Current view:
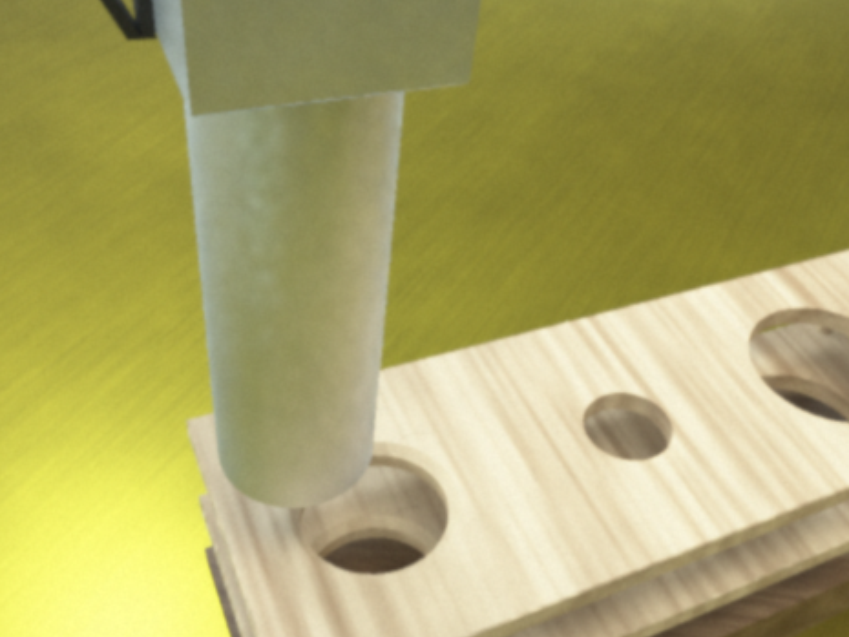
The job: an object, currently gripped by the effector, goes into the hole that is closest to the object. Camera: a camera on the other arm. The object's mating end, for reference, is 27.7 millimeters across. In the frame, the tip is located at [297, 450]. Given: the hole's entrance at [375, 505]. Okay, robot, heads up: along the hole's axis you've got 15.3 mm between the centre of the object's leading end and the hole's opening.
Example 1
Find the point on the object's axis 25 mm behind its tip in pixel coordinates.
[296, 362]

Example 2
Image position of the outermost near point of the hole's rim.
[379, 568]

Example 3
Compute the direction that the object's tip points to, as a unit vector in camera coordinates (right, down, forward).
[-0.19, 0.69, 0.70]

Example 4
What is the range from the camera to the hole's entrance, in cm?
20.5 cm

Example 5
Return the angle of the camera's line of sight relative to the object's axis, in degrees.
36

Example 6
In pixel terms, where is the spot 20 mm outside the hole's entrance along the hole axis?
[377, 438]

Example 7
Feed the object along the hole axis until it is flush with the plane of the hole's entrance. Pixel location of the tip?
[300, 501]

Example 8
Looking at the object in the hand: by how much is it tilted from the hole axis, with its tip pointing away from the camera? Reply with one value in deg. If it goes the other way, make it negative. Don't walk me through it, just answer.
5

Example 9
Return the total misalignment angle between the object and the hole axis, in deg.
5
